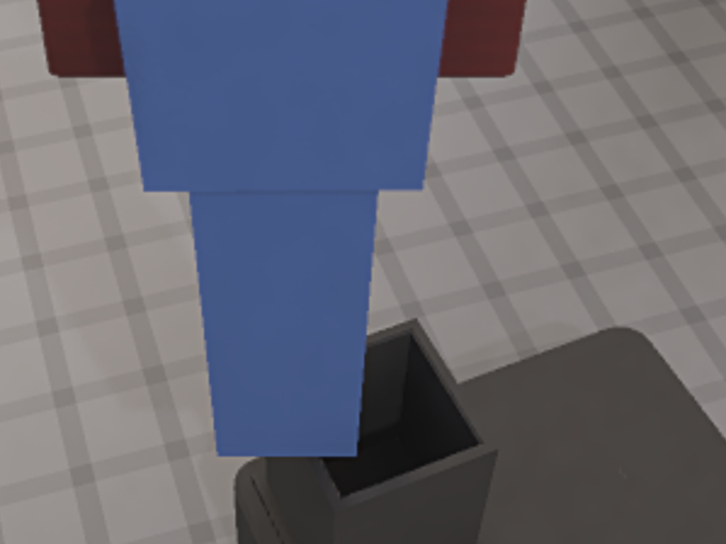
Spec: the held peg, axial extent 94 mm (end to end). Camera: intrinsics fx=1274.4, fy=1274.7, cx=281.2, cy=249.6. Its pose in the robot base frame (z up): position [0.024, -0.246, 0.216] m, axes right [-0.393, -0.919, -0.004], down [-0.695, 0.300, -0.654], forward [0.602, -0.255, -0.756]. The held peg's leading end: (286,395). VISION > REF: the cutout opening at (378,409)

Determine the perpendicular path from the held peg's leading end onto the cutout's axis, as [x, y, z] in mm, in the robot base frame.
[-6.4, -12.2, 0.0]

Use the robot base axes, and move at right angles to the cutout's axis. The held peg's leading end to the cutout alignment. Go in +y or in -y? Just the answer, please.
-y

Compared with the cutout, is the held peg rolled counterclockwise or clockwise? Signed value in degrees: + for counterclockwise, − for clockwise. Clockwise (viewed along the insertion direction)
-23.1

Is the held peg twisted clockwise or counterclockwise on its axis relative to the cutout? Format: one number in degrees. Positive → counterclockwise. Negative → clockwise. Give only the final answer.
-23.1

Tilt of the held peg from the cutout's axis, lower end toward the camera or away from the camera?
Away

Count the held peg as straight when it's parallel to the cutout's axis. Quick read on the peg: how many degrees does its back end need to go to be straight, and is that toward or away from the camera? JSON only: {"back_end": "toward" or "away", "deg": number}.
{"back_end": "away", "deg": 4.7}

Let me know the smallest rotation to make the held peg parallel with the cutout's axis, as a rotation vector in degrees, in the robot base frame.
[2, 4, 0]

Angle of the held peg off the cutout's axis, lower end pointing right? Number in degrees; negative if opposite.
0.0

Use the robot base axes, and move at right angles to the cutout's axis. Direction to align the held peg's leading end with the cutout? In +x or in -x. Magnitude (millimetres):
-x, 6 mm

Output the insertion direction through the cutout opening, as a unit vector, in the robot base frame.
[0.00, 0.00, -1.00]

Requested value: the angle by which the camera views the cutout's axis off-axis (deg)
33.9 degrees

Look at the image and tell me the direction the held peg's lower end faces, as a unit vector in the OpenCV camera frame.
[0.01, 0.59, 0.81]

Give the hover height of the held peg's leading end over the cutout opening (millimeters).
2 mm

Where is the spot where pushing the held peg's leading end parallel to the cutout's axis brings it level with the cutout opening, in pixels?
(286,403)
